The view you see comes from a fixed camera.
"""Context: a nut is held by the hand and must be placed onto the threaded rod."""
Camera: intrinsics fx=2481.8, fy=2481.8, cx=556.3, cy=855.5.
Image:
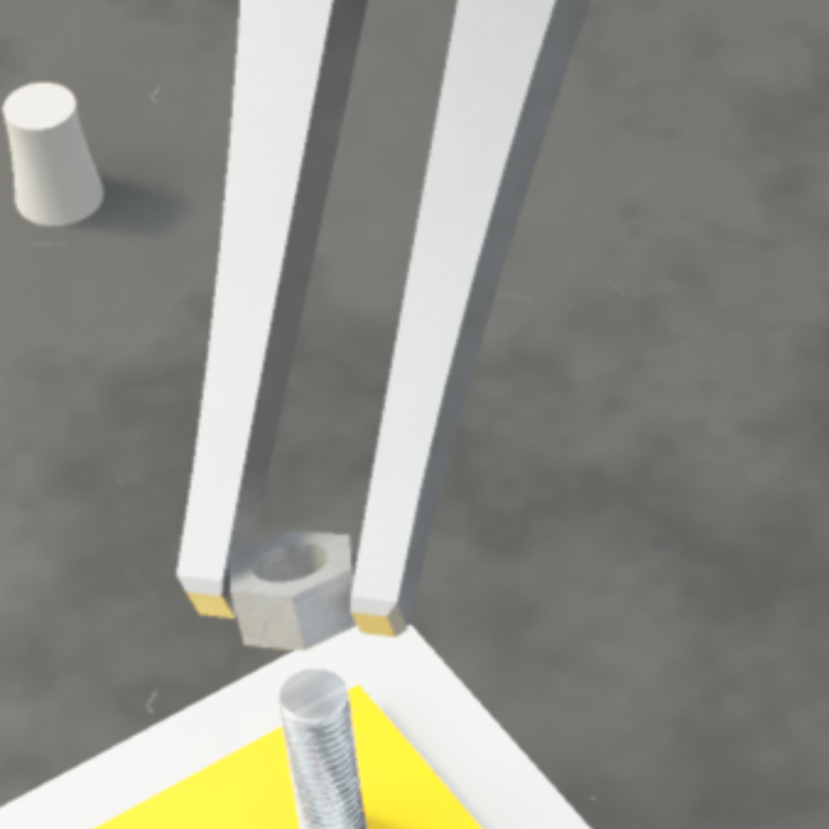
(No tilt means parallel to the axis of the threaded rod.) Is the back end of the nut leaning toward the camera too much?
No

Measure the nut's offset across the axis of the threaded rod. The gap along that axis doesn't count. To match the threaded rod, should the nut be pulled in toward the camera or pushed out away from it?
Pulled in

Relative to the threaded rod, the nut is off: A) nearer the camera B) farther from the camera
B

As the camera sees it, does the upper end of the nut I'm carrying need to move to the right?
Yes

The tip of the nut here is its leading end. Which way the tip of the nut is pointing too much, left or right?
It points too much to the right.

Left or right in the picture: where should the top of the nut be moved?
Right
